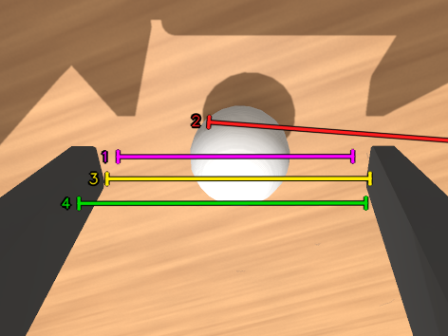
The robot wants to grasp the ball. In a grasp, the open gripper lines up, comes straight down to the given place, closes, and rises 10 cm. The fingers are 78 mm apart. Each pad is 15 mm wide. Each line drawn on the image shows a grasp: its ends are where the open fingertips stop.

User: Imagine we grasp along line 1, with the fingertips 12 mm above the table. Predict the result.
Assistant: It's held firmly, and lifts cleanly.
